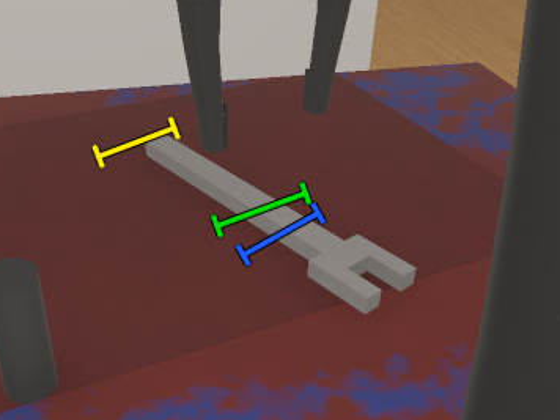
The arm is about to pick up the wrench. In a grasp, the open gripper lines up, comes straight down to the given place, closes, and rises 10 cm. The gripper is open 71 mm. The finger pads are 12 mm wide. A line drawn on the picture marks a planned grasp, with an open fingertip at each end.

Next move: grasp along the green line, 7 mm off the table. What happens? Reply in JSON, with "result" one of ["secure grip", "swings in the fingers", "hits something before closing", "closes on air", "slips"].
{"result": "secure grip"}
